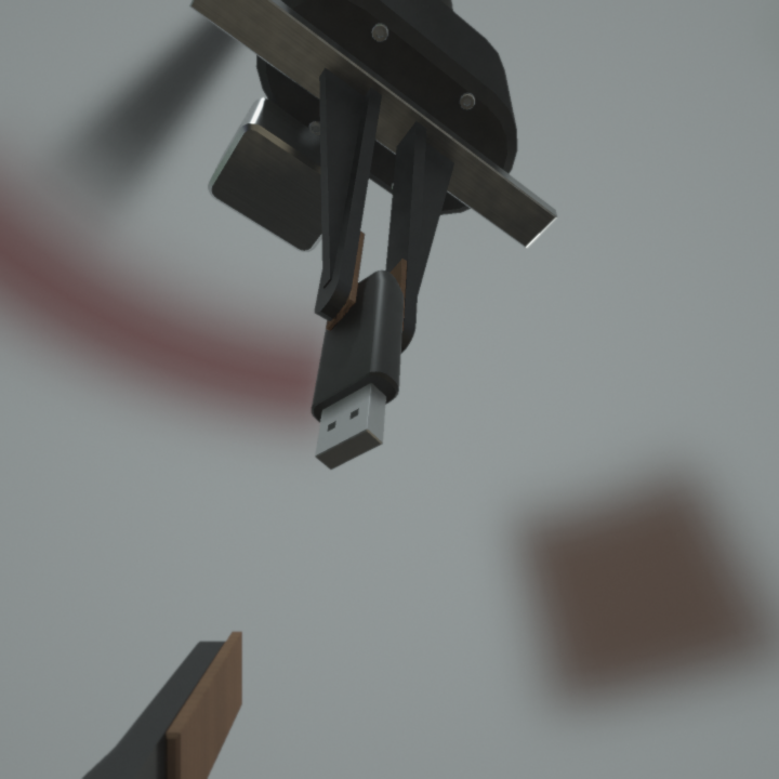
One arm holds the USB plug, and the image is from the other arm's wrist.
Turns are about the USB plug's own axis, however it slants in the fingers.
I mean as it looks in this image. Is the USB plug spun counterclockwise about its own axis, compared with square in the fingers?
no
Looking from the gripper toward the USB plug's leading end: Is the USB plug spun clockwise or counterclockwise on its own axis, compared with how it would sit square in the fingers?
counterclockwise
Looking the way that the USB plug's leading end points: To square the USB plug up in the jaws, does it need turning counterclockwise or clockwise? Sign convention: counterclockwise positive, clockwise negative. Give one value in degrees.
-16.2
